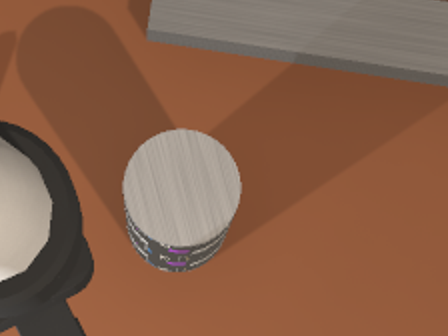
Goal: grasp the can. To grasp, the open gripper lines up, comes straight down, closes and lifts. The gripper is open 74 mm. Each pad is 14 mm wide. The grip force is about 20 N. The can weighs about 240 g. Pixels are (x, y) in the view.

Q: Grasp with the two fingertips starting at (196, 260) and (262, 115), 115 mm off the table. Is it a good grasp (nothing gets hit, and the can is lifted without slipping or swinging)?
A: No
